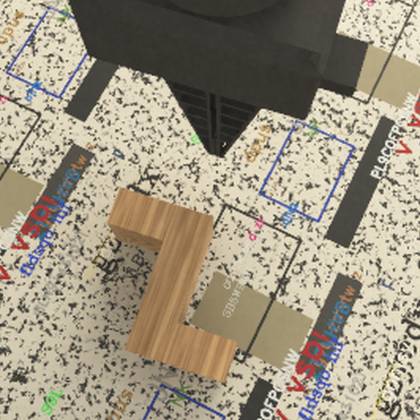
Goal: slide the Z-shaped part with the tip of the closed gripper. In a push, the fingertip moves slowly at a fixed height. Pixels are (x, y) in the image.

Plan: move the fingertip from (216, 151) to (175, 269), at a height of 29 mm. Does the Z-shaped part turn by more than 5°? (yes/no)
no
